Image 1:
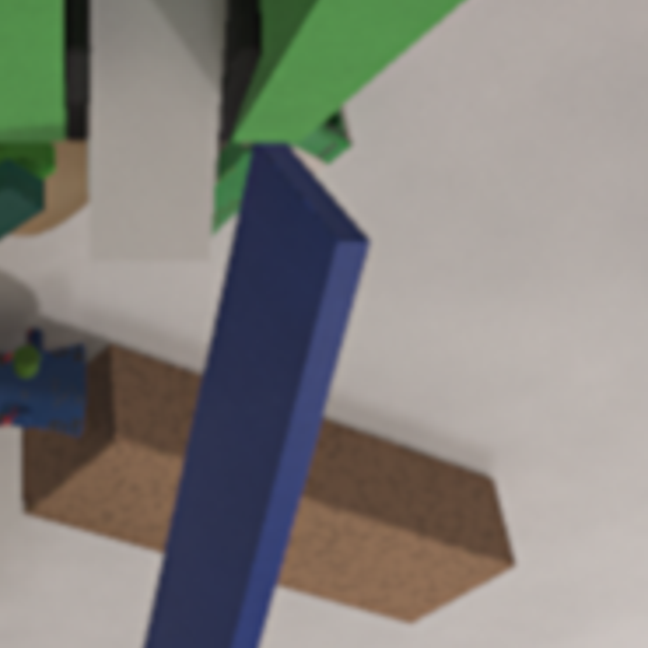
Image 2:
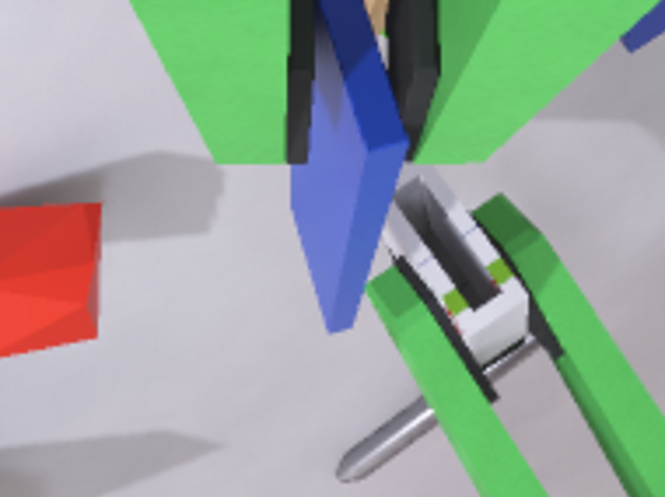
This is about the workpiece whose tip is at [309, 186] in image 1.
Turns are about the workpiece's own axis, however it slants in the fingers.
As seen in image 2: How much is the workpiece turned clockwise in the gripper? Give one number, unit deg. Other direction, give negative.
-16
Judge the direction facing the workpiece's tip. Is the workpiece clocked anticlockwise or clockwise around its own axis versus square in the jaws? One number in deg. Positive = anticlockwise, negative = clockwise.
-16
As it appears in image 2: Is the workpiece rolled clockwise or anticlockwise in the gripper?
anticlockwise
